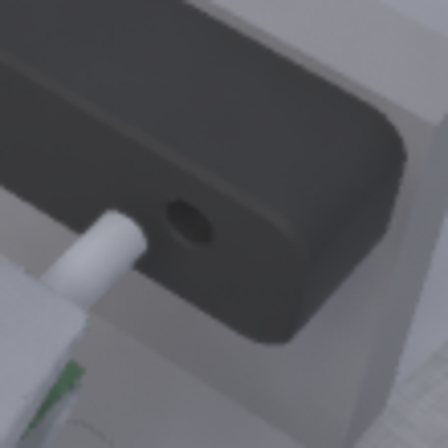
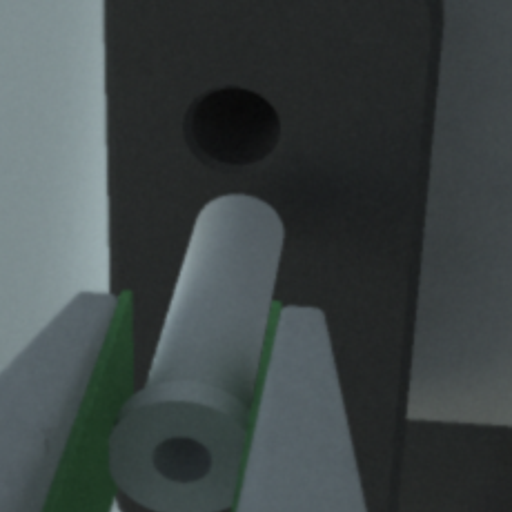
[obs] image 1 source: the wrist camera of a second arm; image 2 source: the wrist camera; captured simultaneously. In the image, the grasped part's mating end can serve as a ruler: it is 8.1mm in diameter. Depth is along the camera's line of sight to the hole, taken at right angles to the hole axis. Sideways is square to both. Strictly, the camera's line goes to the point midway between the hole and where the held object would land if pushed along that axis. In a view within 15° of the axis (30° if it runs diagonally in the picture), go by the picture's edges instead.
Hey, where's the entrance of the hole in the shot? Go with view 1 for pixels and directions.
(187, 225)

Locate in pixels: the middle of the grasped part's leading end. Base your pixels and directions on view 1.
(124, 233)

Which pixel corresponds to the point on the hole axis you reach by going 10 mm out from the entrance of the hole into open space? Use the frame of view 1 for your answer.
(147, 267)

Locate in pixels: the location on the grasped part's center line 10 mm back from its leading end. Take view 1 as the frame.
(82, 275)

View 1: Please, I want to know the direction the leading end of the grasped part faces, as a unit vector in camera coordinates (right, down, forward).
[0.62, -0.65, 0.44]

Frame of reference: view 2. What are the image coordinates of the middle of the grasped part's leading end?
(239, 231)

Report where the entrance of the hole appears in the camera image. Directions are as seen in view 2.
(235, 130)

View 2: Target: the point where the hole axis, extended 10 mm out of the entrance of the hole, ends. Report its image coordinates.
(217, 190)

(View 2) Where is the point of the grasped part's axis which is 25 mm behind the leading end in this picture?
(189, 432)

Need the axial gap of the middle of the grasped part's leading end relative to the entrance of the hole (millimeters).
6.1 mm

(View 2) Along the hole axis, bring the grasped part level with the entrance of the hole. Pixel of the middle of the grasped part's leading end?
(249, 194)

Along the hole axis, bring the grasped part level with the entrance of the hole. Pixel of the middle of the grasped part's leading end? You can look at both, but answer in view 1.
(148, 208)

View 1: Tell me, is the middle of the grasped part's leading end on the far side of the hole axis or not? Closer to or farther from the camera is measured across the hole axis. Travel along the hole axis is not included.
yes

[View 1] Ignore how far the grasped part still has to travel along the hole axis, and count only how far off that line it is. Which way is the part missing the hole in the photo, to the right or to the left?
It's missing it to the left.

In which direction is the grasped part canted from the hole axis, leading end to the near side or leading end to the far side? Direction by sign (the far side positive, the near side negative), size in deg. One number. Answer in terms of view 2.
0.0
